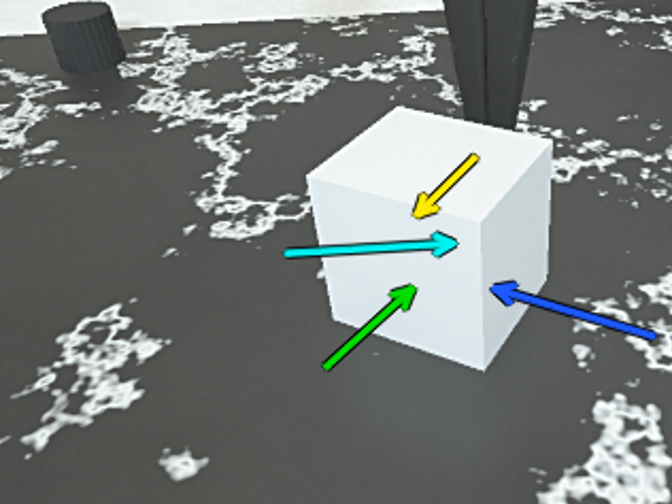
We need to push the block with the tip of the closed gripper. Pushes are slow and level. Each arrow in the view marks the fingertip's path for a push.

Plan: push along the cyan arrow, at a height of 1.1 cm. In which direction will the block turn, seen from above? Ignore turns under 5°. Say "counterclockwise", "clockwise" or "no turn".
clockwise
